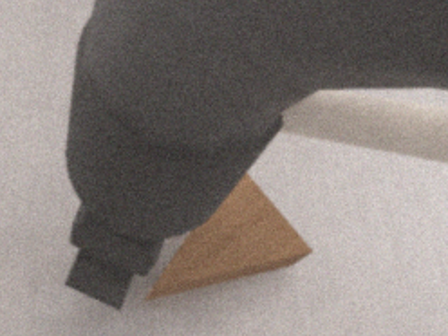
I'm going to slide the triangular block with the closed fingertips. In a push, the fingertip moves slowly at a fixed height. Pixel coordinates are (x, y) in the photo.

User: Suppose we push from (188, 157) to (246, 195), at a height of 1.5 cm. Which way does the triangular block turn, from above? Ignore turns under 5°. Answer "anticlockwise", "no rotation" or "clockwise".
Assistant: clockwise
